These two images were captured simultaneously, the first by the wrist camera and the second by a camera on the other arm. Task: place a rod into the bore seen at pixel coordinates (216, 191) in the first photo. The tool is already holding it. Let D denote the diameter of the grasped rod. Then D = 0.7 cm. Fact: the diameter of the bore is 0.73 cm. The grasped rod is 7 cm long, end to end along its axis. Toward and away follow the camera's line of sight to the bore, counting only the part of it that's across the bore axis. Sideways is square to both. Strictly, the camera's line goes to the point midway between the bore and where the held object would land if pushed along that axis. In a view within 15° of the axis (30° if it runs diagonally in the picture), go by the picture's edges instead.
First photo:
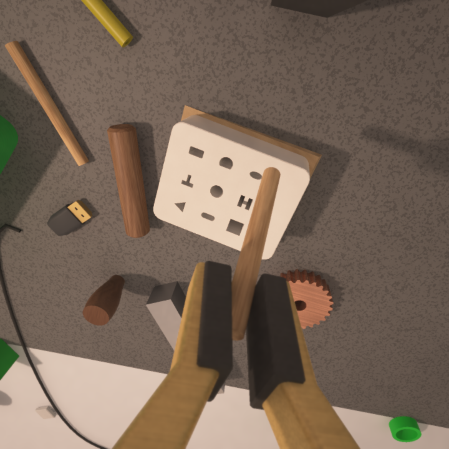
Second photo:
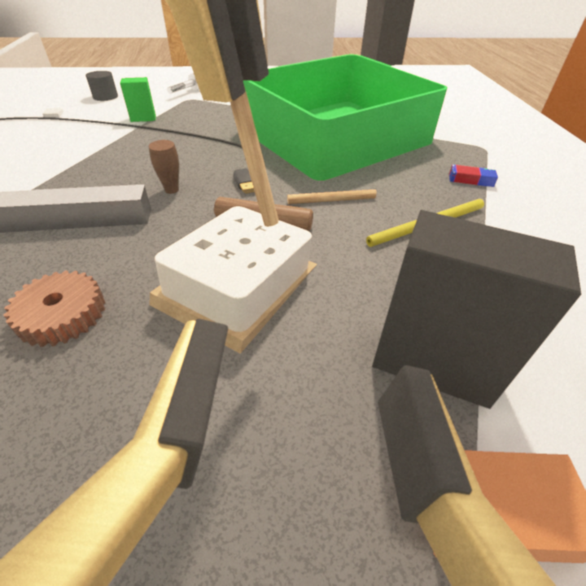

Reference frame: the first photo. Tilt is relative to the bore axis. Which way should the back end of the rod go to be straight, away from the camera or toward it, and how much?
Toward the camera, 17.5 degrees.
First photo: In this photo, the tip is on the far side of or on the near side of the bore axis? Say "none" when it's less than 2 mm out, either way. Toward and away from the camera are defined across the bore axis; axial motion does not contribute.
near side
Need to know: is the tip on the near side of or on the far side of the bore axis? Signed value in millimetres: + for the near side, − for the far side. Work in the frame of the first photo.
33
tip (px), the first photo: (271, 174)
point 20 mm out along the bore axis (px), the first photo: (207, 206)
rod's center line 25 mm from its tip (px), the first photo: (261, 215)
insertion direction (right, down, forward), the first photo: [0.20, -0.45, 0.87]
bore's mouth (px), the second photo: (245, 241)
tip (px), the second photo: (271, 223)
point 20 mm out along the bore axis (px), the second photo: (244, 209)
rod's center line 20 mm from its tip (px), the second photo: (259, 180)
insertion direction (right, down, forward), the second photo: [-0.07, 0.76, 0.65]
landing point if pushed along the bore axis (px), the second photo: (269, 280)
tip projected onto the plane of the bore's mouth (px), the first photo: (276, 153)
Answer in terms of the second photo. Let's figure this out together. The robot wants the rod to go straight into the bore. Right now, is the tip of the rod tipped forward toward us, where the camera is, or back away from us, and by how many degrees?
Forward toward us, 8.6 degrees.
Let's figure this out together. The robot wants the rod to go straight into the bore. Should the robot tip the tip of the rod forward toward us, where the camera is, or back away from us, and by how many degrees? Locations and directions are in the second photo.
Back away from us, 8.6 degrees.
